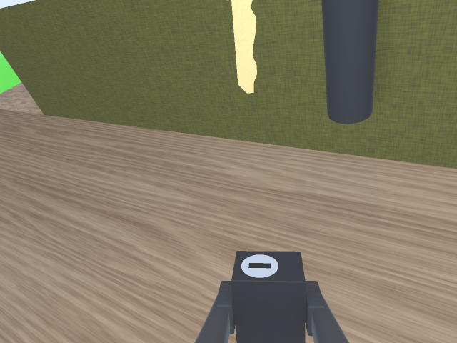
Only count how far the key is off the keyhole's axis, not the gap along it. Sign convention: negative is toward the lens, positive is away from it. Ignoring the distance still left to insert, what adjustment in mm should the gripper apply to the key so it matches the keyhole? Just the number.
-8
